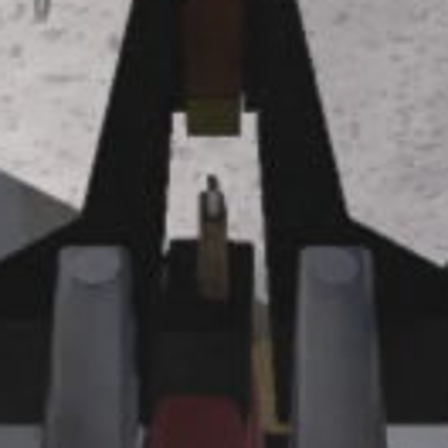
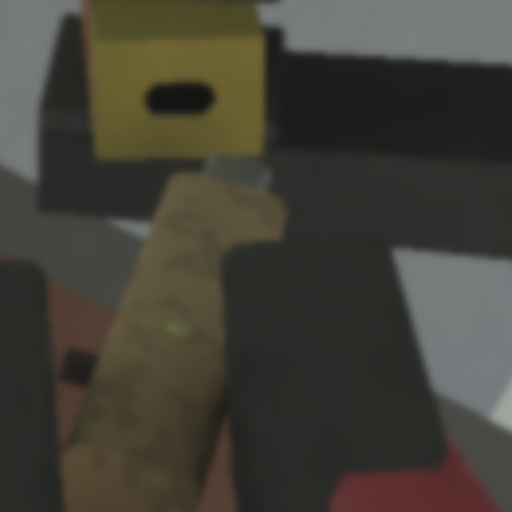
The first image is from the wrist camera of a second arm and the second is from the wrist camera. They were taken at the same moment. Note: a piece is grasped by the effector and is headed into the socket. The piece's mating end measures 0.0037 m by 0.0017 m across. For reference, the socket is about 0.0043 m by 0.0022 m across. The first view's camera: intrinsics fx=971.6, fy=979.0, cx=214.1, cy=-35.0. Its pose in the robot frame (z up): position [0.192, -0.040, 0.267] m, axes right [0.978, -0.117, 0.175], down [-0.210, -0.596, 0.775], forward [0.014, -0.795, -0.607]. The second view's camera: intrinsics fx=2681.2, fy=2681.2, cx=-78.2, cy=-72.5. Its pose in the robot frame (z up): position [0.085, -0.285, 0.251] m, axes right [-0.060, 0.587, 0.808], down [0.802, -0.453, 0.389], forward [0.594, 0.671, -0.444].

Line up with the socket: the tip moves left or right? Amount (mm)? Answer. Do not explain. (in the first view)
Right, 0.2 mm
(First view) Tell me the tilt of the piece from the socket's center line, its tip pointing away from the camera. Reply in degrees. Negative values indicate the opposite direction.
-16
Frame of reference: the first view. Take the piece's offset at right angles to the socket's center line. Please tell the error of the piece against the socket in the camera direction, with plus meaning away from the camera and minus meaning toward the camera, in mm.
-2.7 mm
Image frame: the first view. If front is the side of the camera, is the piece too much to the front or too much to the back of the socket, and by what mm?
Too much to the front, 2.7 mm.
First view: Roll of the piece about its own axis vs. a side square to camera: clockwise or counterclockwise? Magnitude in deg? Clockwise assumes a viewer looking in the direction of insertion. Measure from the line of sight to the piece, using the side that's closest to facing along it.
Unclear from this view: probably between 49 degrees clockwise and 15 degrees counterclockwise. I'd look again from closer, or from another side.
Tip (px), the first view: x=212, y=182
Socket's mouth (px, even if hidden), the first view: x=214, y=121
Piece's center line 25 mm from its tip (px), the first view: x=213, y=292
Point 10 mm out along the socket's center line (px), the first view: x=214, y=180
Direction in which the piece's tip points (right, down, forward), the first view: [0.00, -0.84, -0.54]
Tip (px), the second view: x=239, y=168
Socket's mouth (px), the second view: x=179, y=99
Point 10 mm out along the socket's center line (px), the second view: x=193, y=182
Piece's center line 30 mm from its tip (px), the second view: x=131, y=477
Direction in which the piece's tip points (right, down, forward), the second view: [0.27, -0.42, 0.87]
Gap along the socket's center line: 8.8 mm
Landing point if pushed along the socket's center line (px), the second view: x=224, y=95
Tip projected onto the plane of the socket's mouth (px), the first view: x=212, y=129
